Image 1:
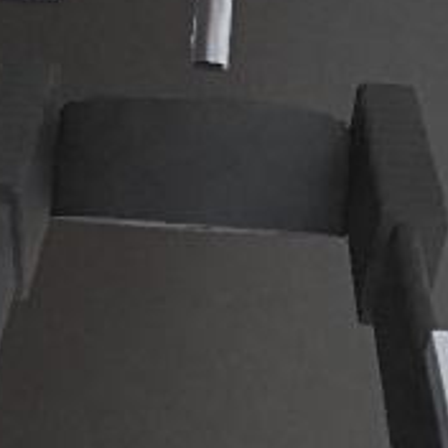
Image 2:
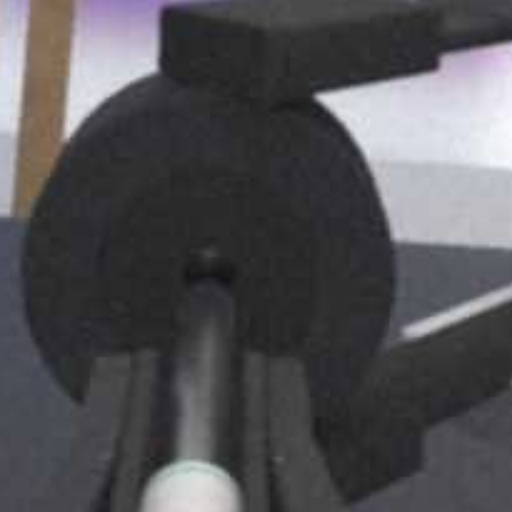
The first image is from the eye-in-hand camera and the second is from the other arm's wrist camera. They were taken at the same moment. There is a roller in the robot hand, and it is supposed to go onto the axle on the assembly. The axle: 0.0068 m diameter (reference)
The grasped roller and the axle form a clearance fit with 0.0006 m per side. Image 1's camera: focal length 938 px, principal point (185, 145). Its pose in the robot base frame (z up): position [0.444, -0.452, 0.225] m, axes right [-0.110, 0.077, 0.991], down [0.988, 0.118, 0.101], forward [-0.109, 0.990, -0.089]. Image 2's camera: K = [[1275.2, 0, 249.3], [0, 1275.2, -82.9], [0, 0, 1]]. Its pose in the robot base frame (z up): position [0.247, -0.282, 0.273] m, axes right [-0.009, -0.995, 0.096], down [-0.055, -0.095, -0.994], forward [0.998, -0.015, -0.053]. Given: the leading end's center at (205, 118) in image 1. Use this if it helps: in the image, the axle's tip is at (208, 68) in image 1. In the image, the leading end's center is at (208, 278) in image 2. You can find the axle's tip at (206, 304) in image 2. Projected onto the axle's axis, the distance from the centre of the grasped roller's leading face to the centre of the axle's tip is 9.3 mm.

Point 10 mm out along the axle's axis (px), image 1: (205, 122)
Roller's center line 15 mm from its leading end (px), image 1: (199, 201)
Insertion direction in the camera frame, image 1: [0.07, -0.99, 0.11]
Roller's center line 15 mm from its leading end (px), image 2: (211, 240)
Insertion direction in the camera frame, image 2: [0.01, 0.09, -1.00]
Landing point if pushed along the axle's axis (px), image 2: (206, 304)
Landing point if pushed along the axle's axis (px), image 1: (208, 68)
